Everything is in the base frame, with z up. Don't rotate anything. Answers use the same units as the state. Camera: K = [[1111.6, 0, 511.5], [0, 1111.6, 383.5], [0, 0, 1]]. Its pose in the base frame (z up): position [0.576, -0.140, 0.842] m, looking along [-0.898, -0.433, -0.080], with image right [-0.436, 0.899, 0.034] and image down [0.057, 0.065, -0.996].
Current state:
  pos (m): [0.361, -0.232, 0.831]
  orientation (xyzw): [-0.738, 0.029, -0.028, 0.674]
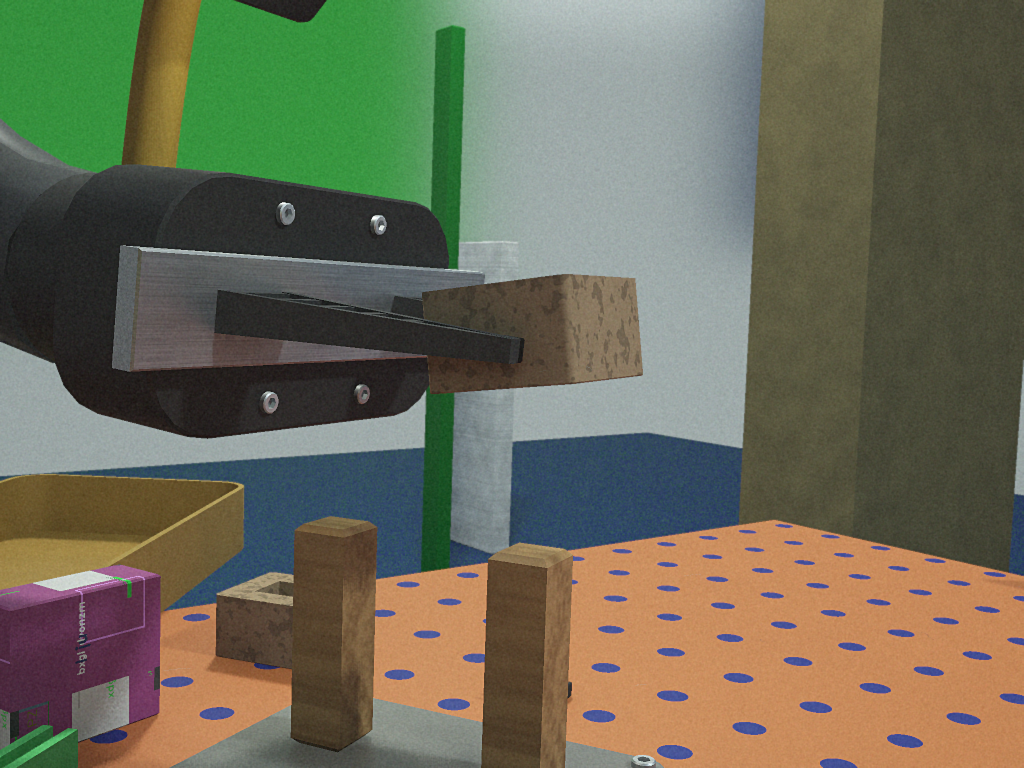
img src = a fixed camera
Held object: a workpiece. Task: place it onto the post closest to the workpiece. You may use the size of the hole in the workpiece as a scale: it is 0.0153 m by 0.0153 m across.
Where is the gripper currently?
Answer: [0.361, -0.232, 0.831]
